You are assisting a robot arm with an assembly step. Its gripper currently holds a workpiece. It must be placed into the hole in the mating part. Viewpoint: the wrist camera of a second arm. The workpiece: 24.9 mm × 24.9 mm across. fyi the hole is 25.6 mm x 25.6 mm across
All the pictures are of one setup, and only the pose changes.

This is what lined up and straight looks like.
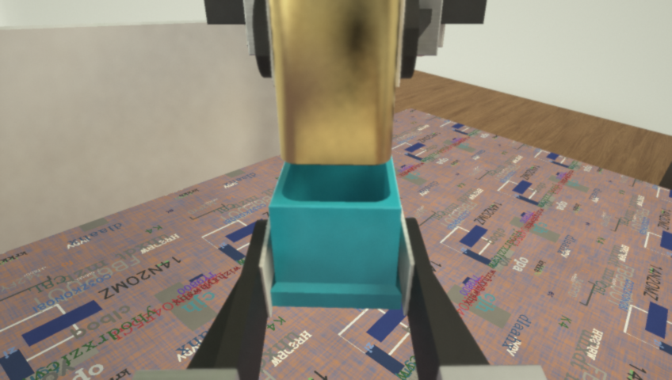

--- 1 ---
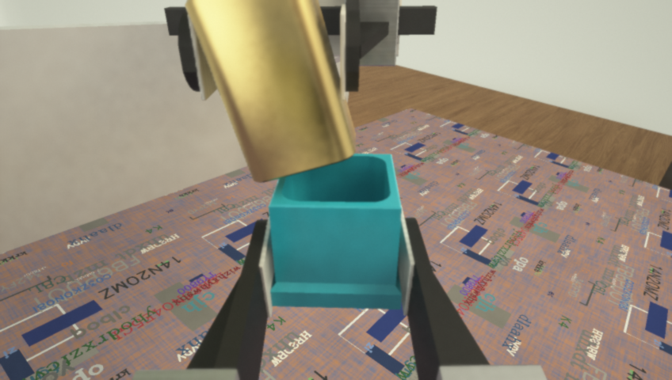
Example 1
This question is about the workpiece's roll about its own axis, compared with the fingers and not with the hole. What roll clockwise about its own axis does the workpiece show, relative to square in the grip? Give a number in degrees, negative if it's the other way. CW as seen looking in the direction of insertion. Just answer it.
1.0

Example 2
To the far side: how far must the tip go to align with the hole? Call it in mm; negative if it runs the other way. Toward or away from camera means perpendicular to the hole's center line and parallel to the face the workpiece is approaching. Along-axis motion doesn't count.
-1.2
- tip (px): (307, 156)
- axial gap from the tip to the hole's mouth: 5.1 mm

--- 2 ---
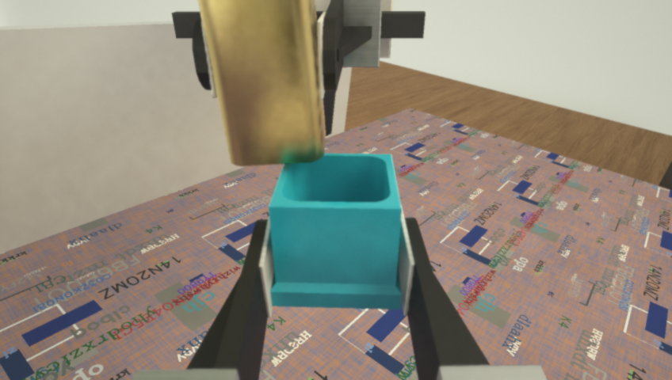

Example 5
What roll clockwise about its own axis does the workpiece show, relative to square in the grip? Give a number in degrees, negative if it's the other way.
-2.6

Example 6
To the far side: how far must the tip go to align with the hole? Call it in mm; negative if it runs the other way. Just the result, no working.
-15.8
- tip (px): (281, 146)
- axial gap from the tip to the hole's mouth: 2.1 mm
